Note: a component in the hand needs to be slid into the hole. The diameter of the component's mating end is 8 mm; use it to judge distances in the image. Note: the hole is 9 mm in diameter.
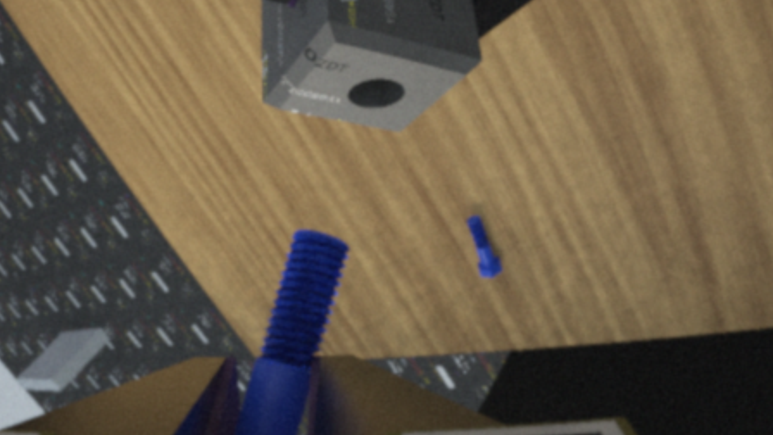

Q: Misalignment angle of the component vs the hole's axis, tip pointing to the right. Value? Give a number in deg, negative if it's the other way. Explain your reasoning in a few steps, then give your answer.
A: Tip at (322, 239)
20 mm back along its center line: (279, 385)
If it were straight, that would be at (331, 389)
The difference has a component of 51.9 px to the left
At about 7.89 px/mm, that's 51.9 / 7.89 = 6.6 mm
Its back end leans asin(6.6 / 20) = 19° that way, so its tip points to the right
Answer: +19

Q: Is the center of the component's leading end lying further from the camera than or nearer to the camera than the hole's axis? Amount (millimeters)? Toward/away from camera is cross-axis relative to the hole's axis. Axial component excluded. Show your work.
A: Tip at (322, 239), hole at (376, 93)
Gap along the axis ≈ 26.3 mm
Pushed straight in, it lands at (312, 70)
Its miss has a component of 27.8 px nearer to the camera
Scale that way ≈ 3.45 px/mm
Offset = 27.8 / 3.45 = 8.1 mm
Answer: nearer, 8.1 mm

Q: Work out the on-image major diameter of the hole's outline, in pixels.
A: 57 px

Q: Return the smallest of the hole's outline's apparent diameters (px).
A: 29 px

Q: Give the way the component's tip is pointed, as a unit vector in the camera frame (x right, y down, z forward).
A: [0.27, -0.93, 0.25]

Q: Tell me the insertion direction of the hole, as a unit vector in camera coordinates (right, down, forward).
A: [-0.06, -0.94, 0.33]

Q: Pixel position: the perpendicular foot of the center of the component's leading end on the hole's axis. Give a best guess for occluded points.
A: (391, 254)
